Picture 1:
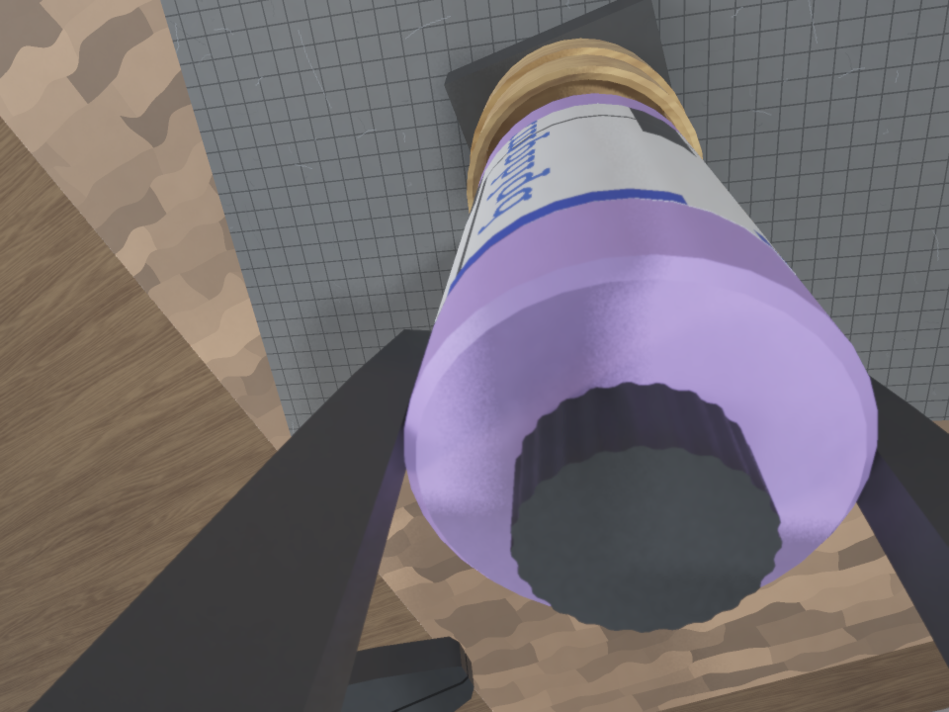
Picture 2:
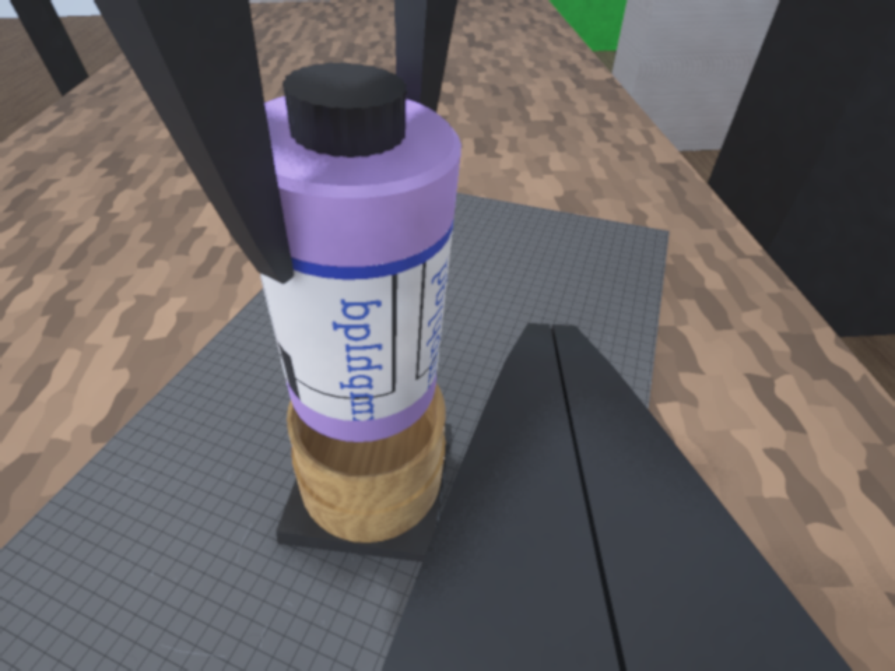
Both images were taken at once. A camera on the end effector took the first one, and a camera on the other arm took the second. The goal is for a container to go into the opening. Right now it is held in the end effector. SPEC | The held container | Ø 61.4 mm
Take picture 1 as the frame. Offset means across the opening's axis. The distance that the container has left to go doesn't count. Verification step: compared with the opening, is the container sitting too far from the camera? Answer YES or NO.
NO
